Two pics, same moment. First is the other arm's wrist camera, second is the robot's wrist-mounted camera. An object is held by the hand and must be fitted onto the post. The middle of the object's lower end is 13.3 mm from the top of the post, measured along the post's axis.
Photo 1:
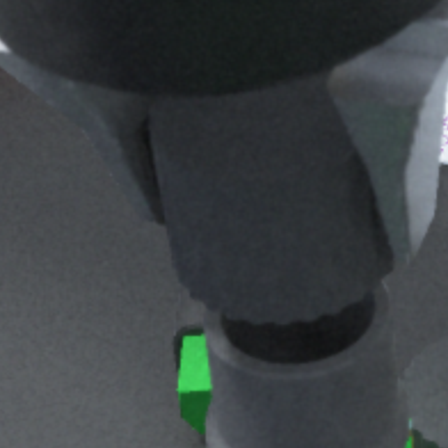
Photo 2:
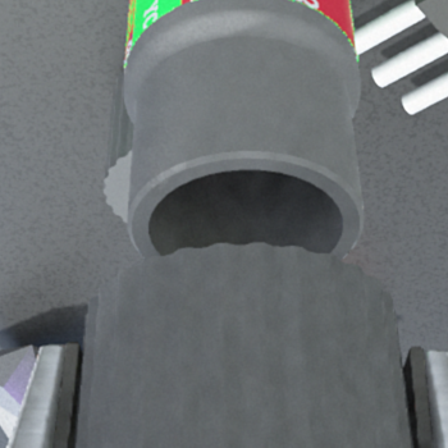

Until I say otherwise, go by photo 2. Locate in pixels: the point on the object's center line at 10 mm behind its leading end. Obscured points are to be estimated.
(242, 407)
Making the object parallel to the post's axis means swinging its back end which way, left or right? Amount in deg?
0°
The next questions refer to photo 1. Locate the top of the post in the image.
(298, 310)
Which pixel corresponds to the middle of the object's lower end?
(288, 241)
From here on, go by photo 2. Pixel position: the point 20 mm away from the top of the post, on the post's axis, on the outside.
(249, 379)
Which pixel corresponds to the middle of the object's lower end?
(240, 322)
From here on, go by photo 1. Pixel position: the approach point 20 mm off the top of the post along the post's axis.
(289, 210)
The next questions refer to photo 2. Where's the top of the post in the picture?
(245, 230)
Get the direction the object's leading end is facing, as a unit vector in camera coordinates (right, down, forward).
[-0.02, -0.75, 0.66]
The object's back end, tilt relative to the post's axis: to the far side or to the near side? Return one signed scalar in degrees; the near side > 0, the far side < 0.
-3
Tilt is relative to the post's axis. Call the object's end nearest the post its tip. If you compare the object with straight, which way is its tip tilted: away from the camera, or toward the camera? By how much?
Toward the camera, 3 degrees
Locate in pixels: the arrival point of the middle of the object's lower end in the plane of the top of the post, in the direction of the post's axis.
(238, 227)
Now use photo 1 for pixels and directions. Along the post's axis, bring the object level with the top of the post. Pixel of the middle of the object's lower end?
(294, 306)
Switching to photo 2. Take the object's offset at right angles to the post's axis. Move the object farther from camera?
Yes
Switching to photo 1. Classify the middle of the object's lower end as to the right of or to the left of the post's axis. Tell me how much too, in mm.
0.5 mm left
